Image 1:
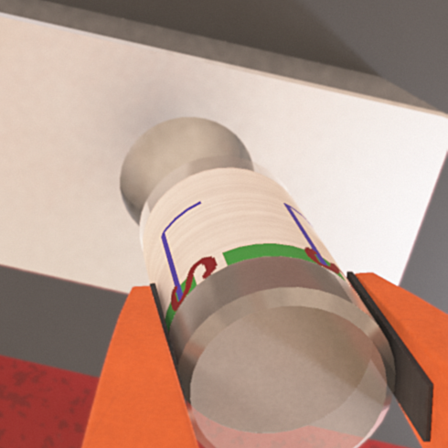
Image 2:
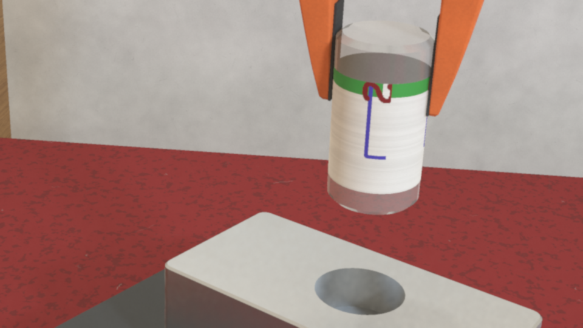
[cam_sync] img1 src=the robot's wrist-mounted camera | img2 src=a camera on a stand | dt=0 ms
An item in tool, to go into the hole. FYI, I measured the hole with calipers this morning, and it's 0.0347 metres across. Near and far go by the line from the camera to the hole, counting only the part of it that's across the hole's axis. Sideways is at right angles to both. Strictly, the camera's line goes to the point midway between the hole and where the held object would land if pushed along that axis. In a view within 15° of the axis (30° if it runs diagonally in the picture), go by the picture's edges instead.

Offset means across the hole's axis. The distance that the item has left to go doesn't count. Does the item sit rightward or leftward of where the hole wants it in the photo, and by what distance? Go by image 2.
Rightward, 0.9 mm
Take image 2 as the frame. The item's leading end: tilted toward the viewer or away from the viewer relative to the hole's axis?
Away
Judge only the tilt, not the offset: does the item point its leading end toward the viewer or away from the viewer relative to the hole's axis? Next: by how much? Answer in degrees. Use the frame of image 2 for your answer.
Away, 3°
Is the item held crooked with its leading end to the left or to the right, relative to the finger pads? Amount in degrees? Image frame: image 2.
Right, 1°
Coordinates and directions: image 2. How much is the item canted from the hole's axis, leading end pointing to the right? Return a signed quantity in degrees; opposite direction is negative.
+1
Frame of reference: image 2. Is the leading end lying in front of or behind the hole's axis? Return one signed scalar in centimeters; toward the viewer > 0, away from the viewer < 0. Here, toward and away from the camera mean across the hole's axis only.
-0.27
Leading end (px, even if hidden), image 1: [216, 224]
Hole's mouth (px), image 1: [186, 181]
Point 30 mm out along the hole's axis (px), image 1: [207, 223]
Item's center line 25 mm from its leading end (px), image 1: [239, 278]
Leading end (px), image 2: [372, 195]
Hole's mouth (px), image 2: [359, 290]
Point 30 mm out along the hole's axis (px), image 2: [367, 219]
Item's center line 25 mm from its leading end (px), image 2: [377, 132]
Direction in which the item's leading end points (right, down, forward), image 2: [-0.04, 0.90, 0.43]
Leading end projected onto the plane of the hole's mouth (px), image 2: [362, 287]
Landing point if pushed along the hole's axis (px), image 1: [188, 170]
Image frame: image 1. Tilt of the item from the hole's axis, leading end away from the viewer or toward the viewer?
Toward
